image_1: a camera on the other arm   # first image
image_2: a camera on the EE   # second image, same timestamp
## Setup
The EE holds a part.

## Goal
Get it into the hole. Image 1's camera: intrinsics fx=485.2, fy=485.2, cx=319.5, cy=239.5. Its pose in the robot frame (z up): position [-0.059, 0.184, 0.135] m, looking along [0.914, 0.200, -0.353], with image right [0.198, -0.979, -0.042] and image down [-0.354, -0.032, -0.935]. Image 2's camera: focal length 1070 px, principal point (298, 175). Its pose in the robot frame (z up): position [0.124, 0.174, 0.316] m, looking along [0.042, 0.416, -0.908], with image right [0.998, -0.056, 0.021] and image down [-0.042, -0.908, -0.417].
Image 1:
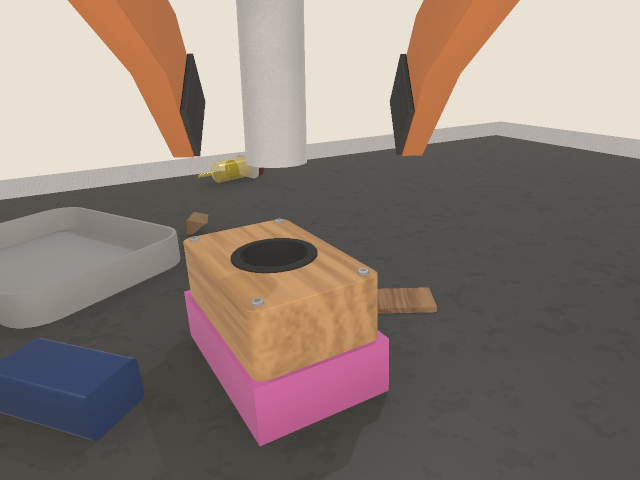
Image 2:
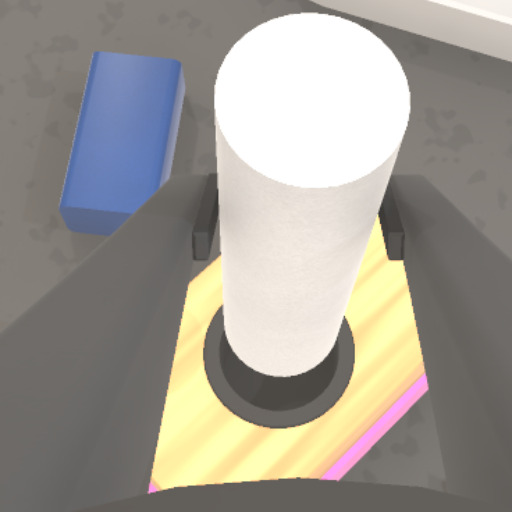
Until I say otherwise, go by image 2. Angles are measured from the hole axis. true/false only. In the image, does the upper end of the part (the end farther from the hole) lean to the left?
false
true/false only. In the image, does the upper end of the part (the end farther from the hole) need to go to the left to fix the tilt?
true
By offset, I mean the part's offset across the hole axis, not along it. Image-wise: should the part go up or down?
Up
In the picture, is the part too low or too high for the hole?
It's too low in the picture.
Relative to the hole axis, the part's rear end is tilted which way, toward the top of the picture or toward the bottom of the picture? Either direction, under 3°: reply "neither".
neither
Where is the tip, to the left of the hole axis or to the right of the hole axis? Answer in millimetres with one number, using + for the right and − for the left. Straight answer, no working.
+0.4
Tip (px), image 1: (276, 162)
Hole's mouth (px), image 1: (274, 252)
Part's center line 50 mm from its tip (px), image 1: (271, 28)
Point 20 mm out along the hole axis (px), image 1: (270, 209)
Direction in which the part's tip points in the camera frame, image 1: [0.01, 0.94, 0.33]
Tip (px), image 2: (281, 319)
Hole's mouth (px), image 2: (279, 350)
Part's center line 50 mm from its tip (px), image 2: (292, 239)
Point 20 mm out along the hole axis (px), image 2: (279, 327)
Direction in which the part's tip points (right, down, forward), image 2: [-0.05, 0.40, 0.92]
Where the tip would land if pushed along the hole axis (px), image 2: (280, 367)
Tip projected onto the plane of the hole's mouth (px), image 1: (283, 253)
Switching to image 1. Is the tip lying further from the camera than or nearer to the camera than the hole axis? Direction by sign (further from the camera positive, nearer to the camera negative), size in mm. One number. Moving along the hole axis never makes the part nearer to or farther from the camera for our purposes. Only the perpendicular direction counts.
-1.1
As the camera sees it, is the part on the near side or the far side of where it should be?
the near side
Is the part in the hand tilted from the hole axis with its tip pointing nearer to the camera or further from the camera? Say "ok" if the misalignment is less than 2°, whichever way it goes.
ok
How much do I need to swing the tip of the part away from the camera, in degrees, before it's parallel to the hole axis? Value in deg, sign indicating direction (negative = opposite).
+1
